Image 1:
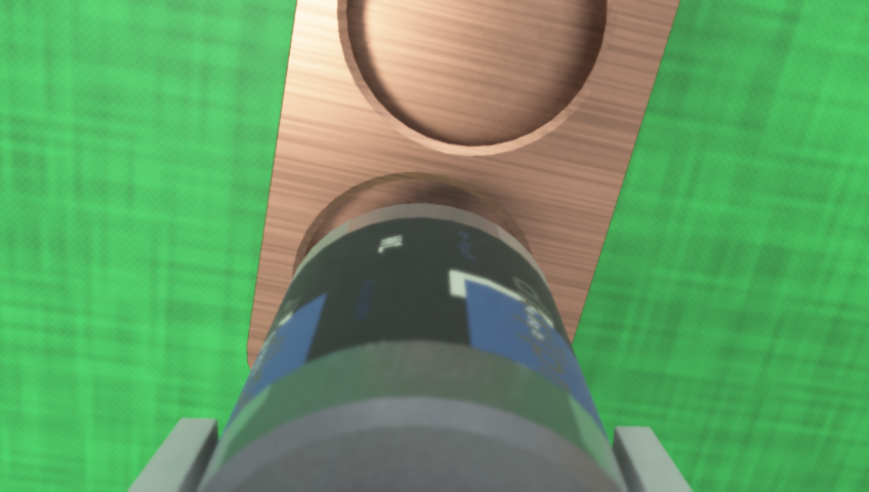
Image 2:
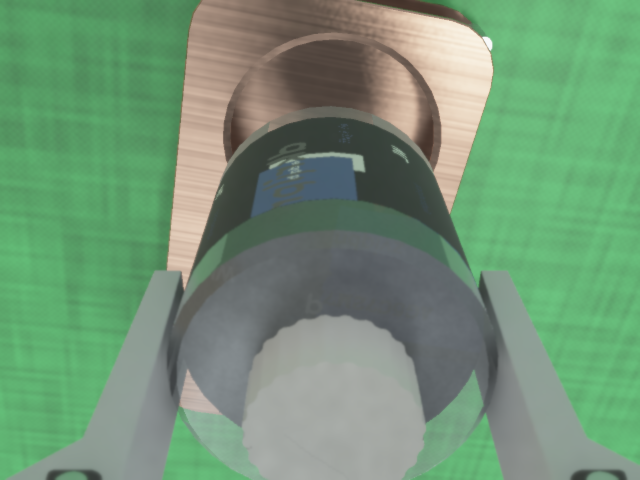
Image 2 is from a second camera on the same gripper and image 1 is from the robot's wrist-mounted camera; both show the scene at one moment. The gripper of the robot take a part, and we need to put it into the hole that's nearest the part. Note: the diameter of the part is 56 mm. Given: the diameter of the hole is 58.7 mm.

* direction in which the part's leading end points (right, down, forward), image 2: [0.00, -0.46, 0.89]
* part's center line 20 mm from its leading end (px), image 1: [418, 382]
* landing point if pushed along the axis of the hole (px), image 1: [420, 273]
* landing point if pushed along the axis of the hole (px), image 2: [327, 159]
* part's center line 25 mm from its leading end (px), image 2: [329, 260]
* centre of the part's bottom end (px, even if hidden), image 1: [419, 328]
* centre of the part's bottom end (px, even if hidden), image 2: [328, 212]
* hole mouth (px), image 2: [332, 142]
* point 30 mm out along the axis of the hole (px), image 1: [412, 346]
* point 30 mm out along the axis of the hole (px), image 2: [334, 189]
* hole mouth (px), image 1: [414, 292]
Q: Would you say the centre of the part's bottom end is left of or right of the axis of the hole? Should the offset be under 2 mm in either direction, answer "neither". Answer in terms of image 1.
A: neither
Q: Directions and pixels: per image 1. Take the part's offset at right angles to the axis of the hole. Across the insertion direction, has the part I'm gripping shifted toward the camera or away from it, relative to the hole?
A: It has shifted toward the camera.
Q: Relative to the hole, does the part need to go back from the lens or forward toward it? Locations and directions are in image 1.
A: Back from the lens, 5.3 mm.
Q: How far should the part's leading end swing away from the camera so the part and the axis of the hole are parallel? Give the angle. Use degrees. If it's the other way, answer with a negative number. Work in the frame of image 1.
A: +3
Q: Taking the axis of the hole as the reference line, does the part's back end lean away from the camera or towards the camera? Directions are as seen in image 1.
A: away
